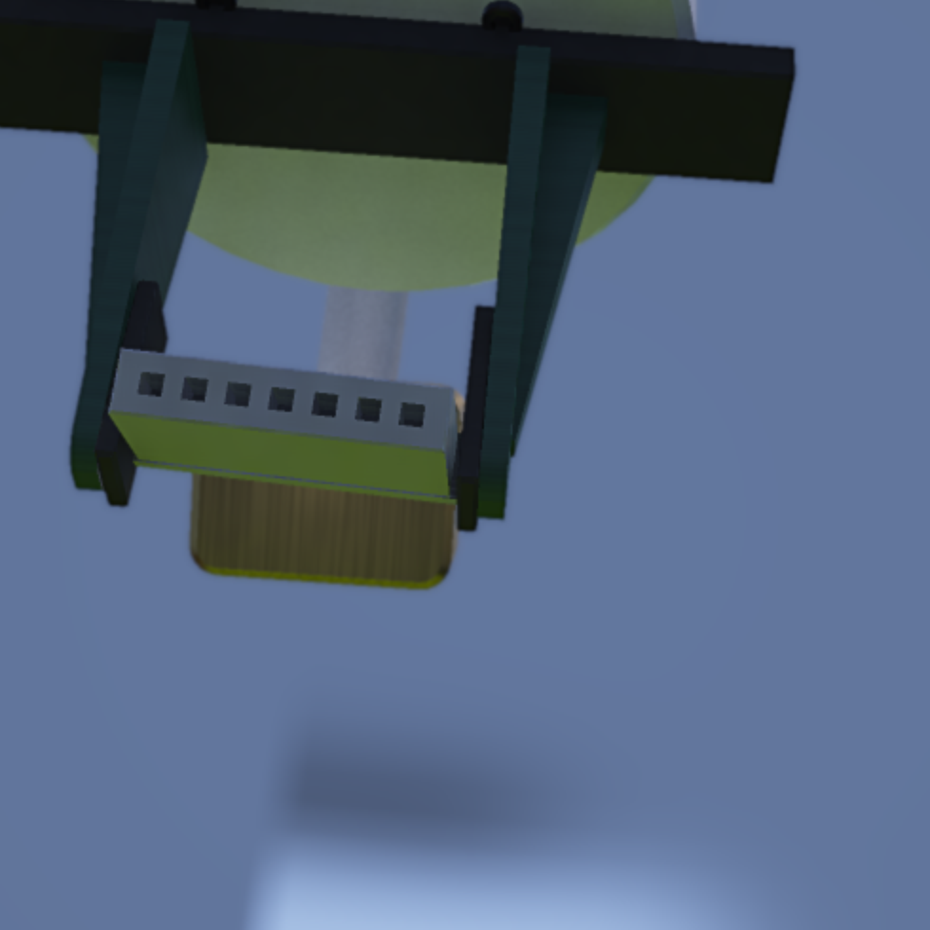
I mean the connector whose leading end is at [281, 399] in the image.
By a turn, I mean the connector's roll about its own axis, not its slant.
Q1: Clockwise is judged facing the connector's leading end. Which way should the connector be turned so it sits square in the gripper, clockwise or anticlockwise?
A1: Anticlockwise

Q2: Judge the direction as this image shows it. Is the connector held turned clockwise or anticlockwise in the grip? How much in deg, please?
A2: 3° clockwise

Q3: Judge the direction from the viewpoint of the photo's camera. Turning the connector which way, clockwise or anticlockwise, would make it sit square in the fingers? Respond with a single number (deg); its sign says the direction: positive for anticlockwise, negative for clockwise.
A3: +3
